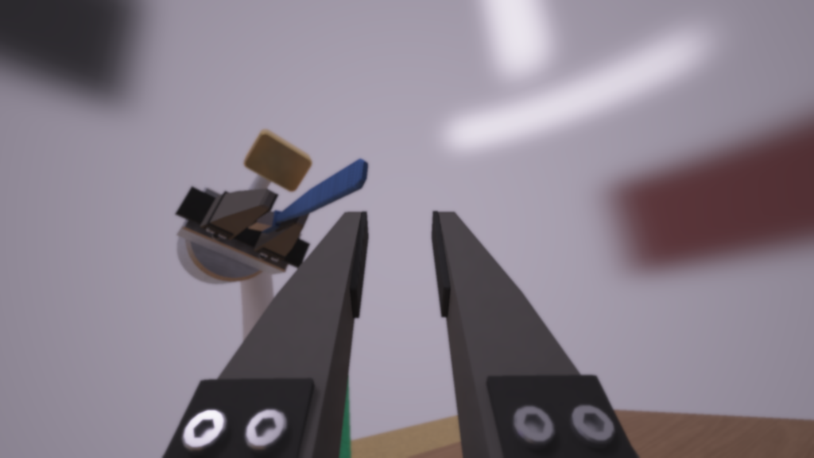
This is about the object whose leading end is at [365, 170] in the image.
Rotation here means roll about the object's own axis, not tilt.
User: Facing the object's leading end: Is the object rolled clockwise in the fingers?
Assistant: no
